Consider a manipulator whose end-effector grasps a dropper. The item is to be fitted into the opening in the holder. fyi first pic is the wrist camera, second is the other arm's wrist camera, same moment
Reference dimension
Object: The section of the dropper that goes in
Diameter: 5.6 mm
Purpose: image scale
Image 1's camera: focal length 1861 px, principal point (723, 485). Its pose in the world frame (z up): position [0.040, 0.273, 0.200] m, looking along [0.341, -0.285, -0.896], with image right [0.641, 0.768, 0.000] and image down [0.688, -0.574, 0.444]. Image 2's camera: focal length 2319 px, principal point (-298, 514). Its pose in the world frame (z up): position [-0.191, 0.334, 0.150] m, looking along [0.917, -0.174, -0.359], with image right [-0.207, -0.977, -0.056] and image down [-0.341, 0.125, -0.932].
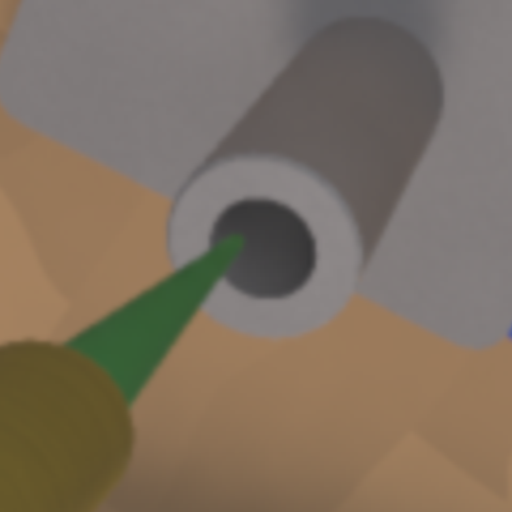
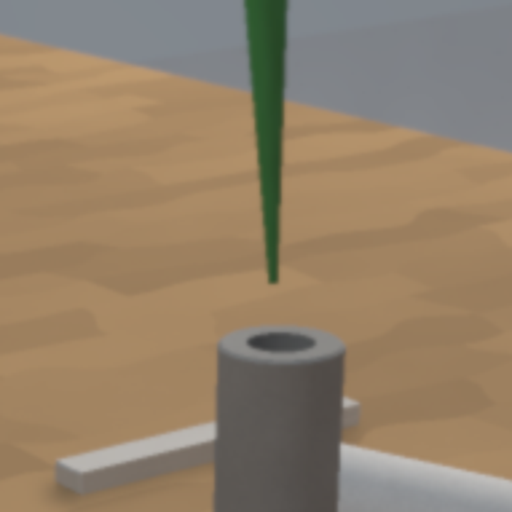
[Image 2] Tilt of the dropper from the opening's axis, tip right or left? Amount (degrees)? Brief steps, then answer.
Tip at (273, 282)
20 mm back along its center line: (268, 116)
If it were straight, that would be at (278, 111)
The difference has a component of 9.8 px left
At about 9.14 px/mm, that's 9.8 / 9.14 = 1.1 mm
Its back end leans asin(1.1 / 20) = 3° that way, so its tip points right
So: right, 3 degrees
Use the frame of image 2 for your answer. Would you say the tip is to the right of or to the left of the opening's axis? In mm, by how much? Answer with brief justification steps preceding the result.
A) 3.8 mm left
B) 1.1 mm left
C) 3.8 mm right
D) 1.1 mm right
Tip at (273, 282), opening at (281, 342)
Gap along the axis ≈ 8.2 mm
Pushed straight in, it lands at (270, 350)
Its miss has a component of 10.0 px left
Scale that way ≈ 8.73 px/mm
Offset = 10.0 / 8.73 = 1.1 mm
So: B
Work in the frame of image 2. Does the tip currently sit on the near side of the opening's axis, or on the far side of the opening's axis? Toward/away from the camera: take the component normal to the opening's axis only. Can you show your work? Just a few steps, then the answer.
Image 2: tip at (273, 282), opening at (281, 342)
Image 1: tip at (236, 241), opening at (263, 249)
Let g be the gap along the axis, d the offset away from image 2's camera, and s the offset to the right in image 2
s ≈ -1.1 mm
In image 2 it looks 6.9 mm out along the axis: 0.96 g + 0.29 d = 6.9
In image 1 it looks -1.8 mm across the axis (right is positive): 0.78 d - 0.63 s = -1.8
Solving: g = 8.2 mm, d = -3.2 mm
So: near side
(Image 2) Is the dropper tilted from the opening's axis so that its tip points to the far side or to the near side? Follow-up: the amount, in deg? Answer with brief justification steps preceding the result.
If it were straight, the dropper would be seen about 74° from end-on
It's seen about 68° from end-on
Its back end leans 74 - 68 = 6° to the near side, so its tip points to the far side
So: far side, 6 degrees
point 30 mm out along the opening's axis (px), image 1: (154, 412)
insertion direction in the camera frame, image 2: [0.06, 0.93, 0.36]
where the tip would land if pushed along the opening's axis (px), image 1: (262, 205)
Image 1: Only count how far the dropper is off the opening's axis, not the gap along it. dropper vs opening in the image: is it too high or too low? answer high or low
high
